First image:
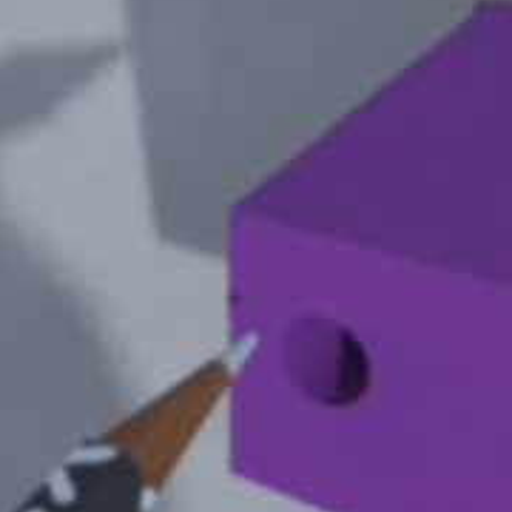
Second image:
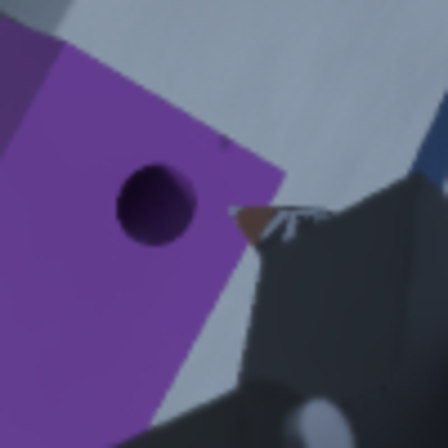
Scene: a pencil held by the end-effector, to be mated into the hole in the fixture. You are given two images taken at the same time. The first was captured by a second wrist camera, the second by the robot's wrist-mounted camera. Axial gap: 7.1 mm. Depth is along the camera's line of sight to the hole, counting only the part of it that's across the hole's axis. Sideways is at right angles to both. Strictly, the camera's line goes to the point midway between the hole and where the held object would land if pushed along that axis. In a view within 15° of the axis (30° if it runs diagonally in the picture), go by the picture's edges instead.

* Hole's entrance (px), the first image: (324, 362)
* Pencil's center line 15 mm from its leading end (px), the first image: (163, 429)
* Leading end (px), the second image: (232, 210)
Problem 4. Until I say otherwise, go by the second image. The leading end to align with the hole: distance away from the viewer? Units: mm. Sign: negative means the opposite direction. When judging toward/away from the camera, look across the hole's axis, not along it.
-6
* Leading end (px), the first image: (252, 337)
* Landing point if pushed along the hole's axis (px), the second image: (209, 199)
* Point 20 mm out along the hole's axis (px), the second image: (221, 241)
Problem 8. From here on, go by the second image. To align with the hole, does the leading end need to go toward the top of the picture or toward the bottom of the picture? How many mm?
4 mm down
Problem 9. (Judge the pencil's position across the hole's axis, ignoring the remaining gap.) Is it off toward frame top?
Yes
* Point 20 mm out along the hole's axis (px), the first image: (207, 466)
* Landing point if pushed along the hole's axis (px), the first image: (294, 301)
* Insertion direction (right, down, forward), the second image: [-0.55, -0.27, 0.79]
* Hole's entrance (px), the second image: (156, 205)
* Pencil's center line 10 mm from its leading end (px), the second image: (259, 224)
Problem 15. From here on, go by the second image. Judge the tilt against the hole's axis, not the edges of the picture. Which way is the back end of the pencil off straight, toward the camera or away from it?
Toward the camera, by 6°.
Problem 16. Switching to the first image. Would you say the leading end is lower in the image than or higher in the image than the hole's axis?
Higher
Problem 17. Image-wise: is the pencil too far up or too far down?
Too far up
